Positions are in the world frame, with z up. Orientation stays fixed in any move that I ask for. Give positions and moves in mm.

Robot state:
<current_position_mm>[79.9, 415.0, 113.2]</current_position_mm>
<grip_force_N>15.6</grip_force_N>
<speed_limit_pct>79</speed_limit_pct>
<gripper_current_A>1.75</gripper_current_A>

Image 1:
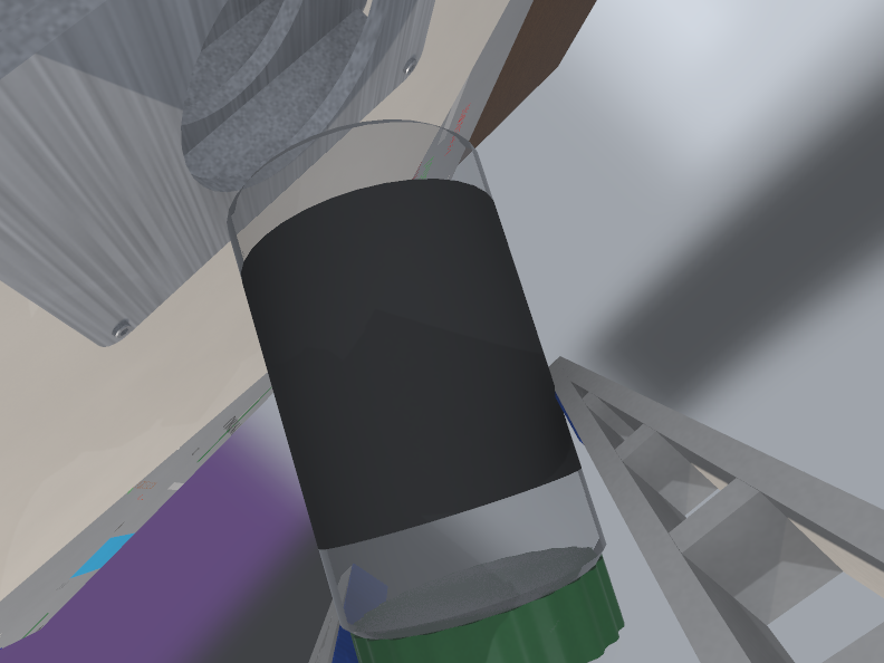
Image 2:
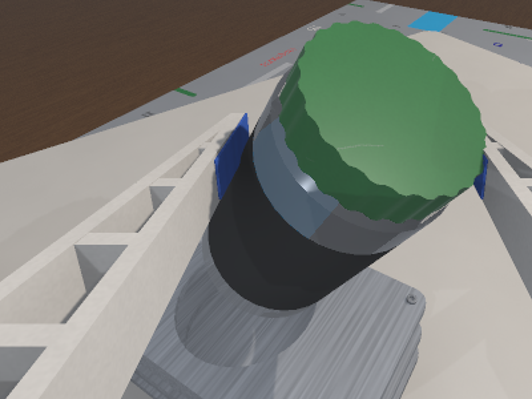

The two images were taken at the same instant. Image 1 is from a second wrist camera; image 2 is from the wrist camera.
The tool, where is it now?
[79.9, 415.0, 113.2]
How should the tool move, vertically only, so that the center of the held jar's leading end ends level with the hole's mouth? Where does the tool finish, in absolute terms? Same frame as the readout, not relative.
[79.9, 415.0, 92.9]
